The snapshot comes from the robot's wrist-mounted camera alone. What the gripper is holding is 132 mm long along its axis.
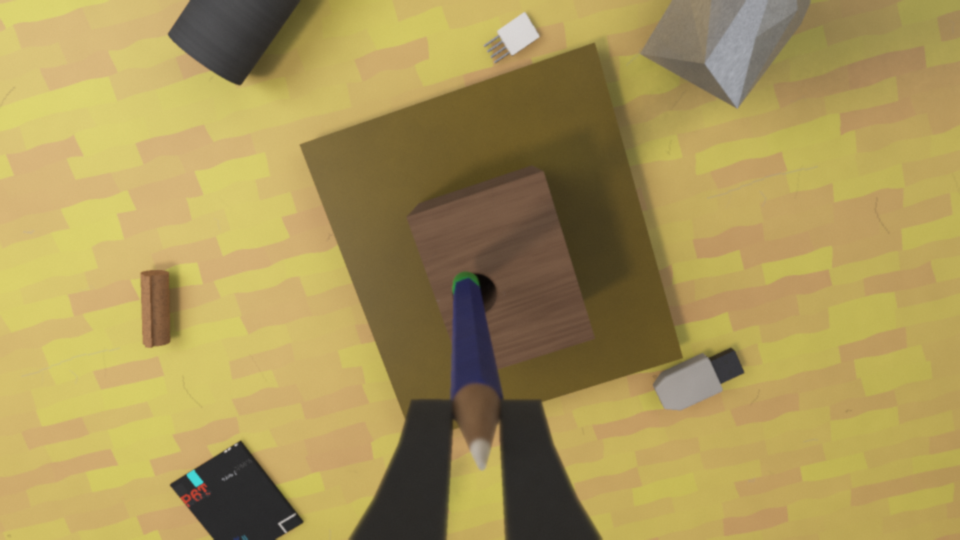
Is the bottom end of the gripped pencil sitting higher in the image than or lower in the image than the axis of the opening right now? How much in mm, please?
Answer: higher, 7 mm
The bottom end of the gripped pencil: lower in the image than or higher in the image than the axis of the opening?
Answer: higher
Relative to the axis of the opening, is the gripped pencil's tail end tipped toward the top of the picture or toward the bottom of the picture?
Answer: up
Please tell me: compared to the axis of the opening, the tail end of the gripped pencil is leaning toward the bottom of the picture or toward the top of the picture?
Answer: up
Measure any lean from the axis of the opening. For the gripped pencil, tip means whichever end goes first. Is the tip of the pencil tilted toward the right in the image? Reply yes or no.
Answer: no
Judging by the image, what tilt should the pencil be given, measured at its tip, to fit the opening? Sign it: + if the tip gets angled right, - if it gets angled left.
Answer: 2°
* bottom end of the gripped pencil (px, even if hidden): (465, 283)
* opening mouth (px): (475, 294)
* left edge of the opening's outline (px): (454, 294)
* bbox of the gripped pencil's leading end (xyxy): [455, 274, 475, 293]
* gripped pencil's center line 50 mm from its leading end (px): (468, 316)
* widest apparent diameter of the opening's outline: 43 px
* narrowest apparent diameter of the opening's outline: 41 px
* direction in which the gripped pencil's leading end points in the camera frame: [-0.04, -0.14, 0.99]
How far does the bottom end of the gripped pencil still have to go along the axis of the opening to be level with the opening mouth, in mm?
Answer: Hard to tell from nearly end-on: probably 0 to 19 mm. A look from the side would help.
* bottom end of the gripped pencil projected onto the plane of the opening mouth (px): (466, 275)
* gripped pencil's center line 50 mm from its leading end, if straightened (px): (462, 329)
